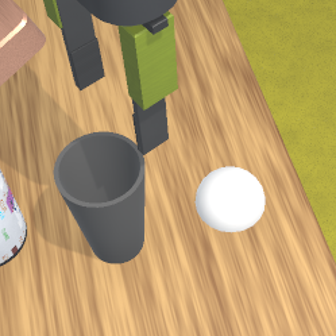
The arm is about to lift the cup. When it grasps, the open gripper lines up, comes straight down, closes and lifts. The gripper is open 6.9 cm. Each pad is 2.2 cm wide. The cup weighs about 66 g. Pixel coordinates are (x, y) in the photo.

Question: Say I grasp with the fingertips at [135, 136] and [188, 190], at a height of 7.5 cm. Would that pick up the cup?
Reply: No.
